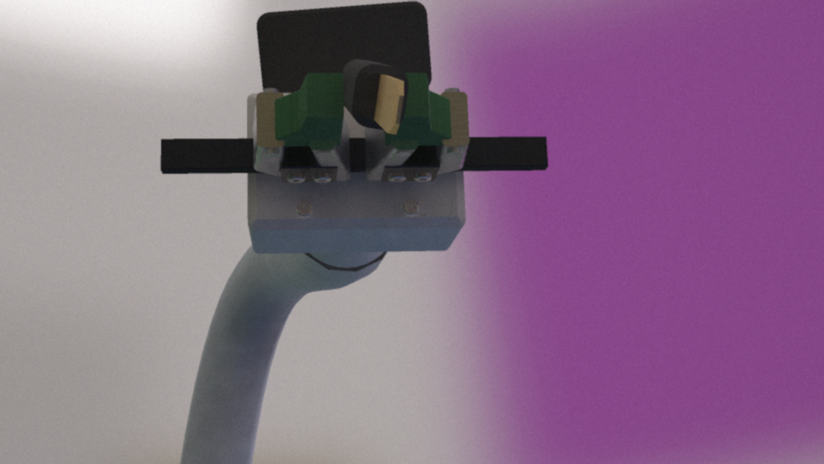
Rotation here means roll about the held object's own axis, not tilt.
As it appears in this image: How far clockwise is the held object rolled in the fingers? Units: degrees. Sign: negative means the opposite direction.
8
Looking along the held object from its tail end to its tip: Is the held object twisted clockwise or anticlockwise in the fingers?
anticlockwise
